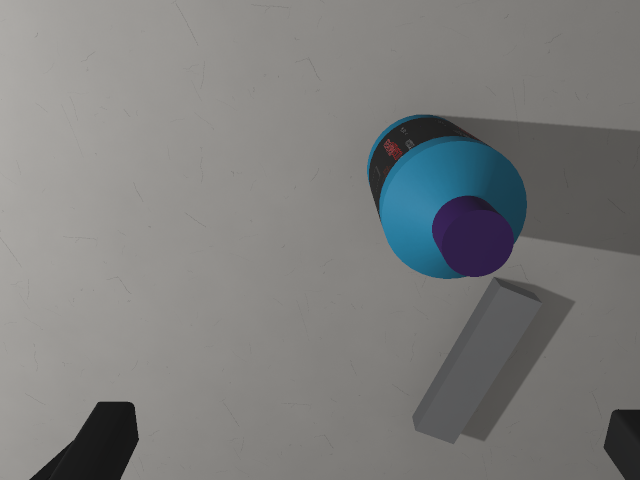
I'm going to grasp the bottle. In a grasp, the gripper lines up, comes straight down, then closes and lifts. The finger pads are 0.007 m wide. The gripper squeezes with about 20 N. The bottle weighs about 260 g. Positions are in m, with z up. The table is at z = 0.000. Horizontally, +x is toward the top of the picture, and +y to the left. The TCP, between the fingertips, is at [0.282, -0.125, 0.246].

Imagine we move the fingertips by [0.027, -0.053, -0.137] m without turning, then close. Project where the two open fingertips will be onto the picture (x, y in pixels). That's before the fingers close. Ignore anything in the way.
[364, 152] and [585, 155]

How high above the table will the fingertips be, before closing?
0.109 m

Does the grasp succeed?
No.

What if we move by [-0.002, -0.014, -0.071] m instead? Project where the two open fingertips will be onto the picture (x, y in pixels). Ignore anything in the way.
[253, 279] and [539, 283]

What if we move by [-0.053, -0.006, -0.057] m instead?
[232, 439] and [511, 444]

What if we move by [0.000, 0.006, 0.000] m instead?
[109, 421] and [577, 428]

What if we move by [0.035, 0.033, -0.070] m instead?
[89, 170] and [399, 174]
